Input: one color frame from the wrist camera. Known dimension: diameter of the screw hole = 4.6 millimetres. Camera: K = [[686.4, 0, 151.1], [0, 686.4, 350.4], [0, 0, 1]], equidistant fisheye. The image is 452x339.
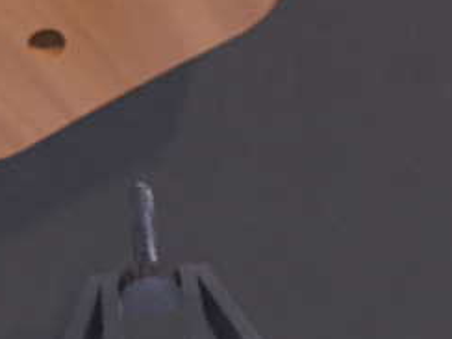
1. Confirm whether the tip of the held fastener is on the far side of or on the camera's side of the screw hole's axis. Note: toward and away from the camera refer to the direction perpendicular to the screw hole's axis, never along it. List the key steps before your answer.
Tip at (139, 191), screw hole at (46, 44)
Gap along the axis ≈ 7.7 mm
Pushed straight in, it lands at (130, 151)
Its miss has a component of 120.1 px away from the camera
Scale that way ≈ 5.86 px/mm
Offset = 120.1 / 5.86 = 20.5 mm
Answer: Far side
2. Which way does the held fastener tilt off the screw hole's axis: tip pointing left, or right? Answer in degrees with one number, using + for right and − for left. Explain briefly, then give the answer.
Tip at (139, 191)
10 mm back along its center line: (145, 245)
If it were straight, that would be at (151, 251)
The difference has a component of 5.9 px left
At about 8.17 px/mm, that's 5.9 / 8.17 = 0.7 mm
Its back end leans asin(0.7 / 10) = 4° that way, so its tip points right
Answer: 4
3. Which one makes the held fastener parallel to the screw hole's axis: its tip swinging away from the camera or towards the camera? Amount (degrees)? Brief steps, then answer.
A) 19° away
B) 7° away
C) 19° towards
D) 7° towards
Tip at (139, 191)
10 mm back along its center line: (145, 245)
If it were straight, that would be at (151, 251)
The difference has a component of 5.8 px towards the camera
At about 4.87 px/mm, that's 5.8 / 4.87 = 1.2 mm
Its back end leans asin(1.2 / 10) = 7° that way, so its tip points away from the camera
Answer: D
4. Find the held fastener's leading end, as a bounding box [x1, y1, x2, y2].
[127, 183, 150, 200]
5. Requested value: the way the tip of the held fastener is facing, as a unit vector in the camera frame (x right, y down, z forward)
[-0.09, -0.81, 0.57]
